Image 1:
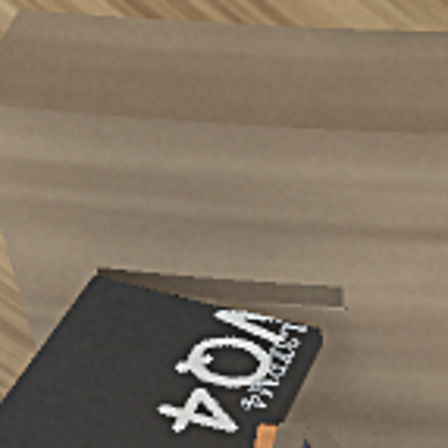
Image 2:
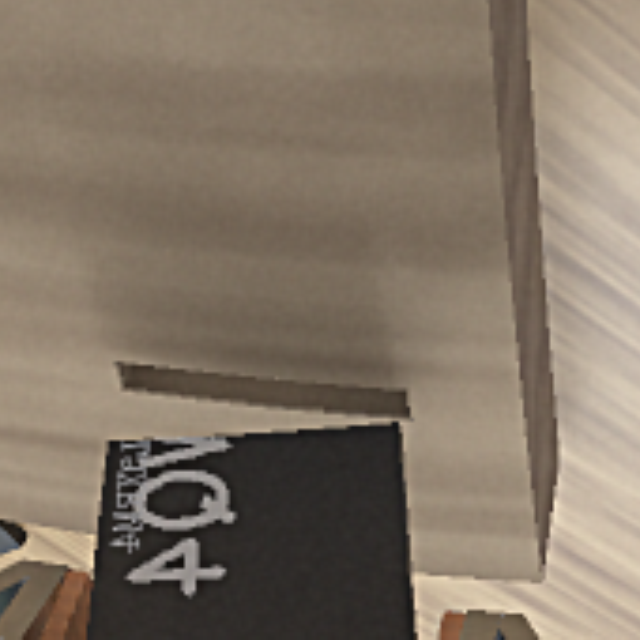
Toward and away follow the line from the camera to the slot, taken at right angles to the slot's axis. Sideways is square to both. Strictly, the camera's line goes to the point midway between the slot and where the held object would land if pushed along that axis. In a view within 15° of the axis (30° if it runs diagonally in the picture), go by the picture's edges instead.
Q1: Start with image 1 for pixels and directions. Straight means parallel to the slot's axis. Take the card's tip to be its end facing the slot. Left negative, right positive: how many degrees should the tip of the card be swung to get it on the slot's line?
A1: -13°
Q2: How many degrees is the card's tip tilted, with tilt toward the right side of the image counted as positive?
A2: 13°
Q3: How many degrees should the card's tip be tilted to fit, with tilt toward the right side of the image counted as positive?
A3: -13°
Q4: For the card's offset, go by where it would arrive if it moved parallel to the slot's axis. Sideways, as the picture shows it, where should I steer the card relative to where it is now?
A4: Further right
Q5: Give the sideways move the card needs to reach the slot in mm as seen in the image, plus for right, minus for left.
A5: +0.7 mm
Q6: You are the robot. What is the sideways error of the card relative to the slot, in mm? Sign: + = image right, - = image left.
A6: -0.7 mm
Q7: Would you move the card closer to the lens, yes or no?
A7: No
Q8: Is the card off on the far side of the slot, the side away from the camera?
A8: No
